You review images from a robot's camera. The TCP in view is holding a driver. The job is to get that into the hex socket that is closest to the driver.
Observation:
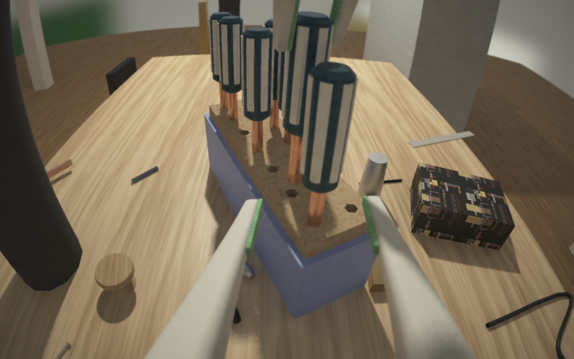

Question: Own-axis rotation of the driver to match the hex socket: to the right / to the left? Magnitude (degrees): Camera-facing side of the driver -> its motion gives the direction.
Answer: Hard to tell from this view: probably between 16° left and 12° right. A closer look or another angle would help.
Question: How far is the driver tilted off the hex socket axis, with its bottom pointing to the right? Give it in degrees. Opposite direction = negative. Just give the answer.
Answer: -2
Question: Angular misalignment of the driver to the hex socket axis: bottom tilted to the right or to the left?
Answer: Left
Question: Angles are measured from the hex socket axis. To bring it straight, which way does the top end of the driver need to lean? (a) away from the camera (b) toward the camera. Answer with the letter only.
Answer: a
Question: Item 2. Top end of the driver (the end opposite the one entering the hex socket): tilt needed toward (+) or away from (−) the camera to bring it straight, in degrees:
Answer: -2°
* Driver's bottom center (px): (294,181)
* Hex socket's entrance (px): (291,193)
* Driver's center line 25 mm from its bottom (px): (297,152)
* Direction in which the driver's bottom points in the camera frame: [-0.07, 0.76, 0.65]
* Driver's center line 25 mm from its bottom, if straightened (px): (296,151)
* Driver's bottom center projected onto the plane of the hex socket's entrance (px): (293,192)
